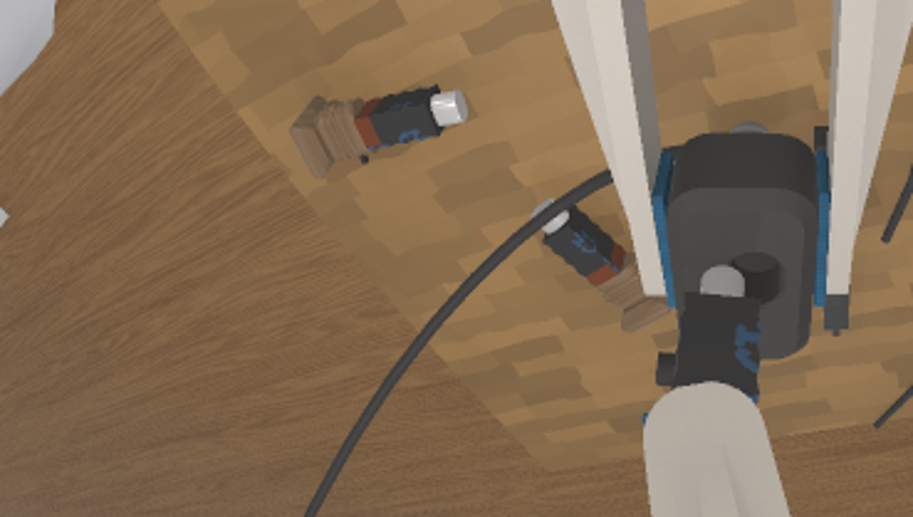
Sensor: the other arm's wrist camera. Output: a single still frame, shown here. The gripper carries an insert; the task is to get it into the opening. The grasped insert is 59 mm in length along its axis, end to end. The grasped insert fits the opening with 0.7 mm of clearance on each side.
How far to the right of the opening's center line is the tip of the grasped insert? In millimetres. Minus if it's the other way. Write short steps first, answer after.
Tip at (721, 289), opening at (755, 281)
Gap along the axis ≈ 0.5 mm
Pushed straight in, it lands at (722, 287)
Its miss has a component of 32.7 px to the left
Scale that way ≈ 6.36 px/mm
Offset = 32.7 / 6.36 = 5.1 mm
=> -5.1
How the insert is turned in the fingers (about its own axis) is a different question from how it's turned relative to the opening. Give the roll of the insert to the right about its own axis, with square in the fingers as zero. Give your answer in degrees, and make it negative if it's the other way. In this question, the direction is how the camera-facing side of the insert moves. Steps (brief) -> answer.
Across its tip, its midline runs from (701, 287) to (742, 291)
Square in the fingers, that would run from (701, 289) to (742, 289)
So it's rolled about 8° to the right
=> 8
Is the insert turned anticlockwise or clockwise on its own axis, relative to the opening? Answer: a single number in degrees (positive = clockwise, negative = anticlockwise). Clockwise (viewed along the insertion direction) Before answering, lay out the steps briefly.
Across its tip, its midline runs from (701, 287) to (742, 291)
Matched to the opening, that would run from (701, 289) to (742, 289)
So it's rolled about 8° clockwise
=> 8
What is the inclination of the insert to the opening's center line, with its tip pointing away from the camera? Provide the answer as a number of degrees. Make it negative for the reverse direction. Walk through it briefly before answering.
Tip at (721, 289)
10 mm back along its center line: (718, 334)
If it were straight, that would be at (718, 338)
The difference has a component of 3.4 px nearer to the camera
At about 4.26 px/mm, that's 3.4 / 4.26 = 0.8 mm
Its rear end leans asin(0.8 / 10) = 5° that way, so its tip points further from the camera
=> 5
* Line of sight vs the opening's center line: 46°
